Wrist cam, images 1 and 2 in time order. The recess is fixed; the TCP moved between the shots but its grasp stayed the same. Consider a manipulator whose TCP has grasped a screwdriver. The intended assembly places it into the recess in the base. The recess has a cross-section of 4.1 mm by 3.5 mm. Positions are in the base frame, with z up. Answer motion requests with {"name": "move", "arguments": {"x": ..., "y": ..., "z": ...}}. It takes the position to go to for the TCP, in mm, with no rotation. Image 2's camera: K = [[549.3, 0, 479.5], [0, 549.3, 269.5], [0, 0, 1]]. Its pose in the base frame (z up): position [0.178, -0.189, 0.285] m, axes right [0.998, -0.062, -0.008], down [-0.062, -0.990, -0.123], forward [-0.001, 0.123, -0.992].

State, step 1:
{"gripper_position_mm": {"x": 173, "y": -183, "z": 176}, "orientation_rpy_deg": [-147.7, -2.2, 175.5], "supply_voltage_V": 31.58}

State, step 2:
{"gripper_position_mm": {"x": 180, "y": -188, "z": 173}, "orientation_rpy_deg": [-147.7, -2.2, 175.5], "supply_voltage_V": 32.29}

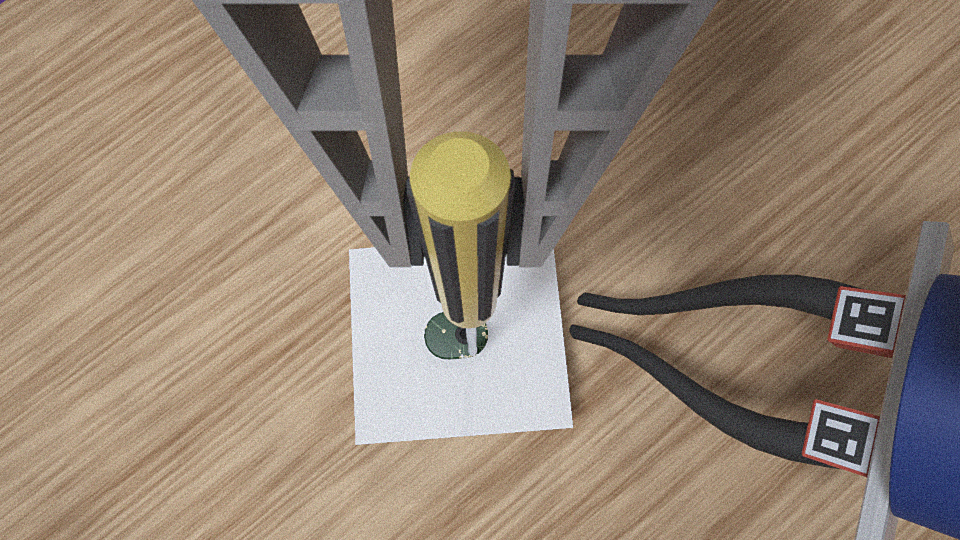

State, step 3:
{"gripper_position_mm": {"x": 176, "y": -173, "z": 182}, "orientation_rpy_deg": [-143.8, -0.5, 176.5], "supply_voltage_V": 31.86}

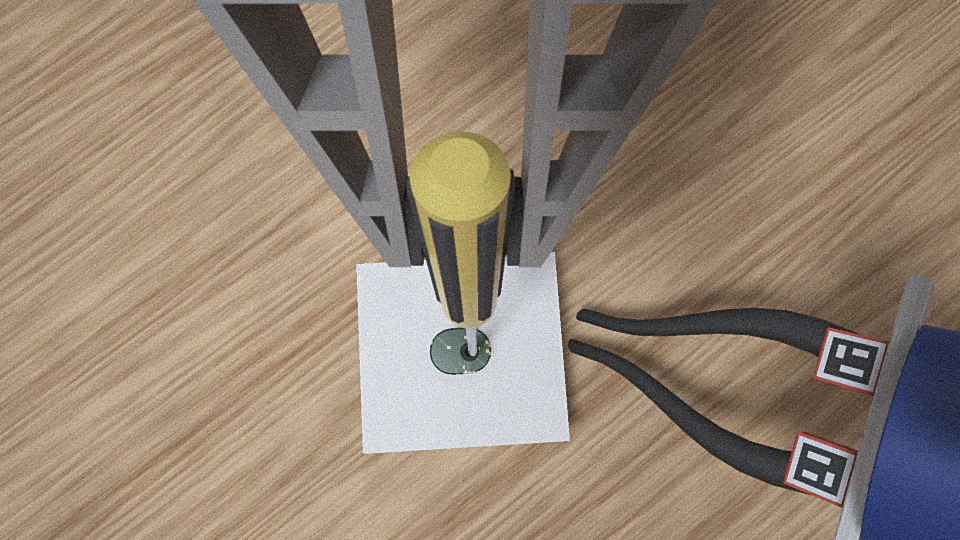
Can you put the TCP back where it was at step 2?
{"name": "move", "arguments": {"x": 180, "y": -188, "z": 173}}
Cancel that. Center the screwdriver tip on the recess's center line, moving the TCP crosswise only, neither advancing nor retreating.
{"name": "move", "arguments": {"x": 174, "y": -173, "z": 182}}
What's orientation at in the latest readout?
[-143.8, -0.5, 176.5]
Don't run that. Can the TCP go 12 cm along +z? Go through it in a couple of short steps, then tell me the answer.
Now at {"x": 176, "y": -173, "z": 182}
Move by {"x": 0, "y": 0, "z": 120}
x: 176 + 0 = 176
y: -173 + 0 = -173
z: 182 + 120 = 302
So: {"name": "move", "arguments": {"x": 176, "y": -173, "z": 302}}
